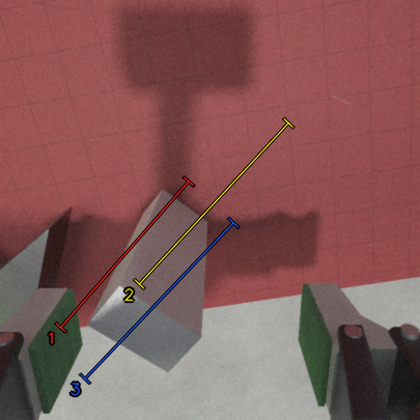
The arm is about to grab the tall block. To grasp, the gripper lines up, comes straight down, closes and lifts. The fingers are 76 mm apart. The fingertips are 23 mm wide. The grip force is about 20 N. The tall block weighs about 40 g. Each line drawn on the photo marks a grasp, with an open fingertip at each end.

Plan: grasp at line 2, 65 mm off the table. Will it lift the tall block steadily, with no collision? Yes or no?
No
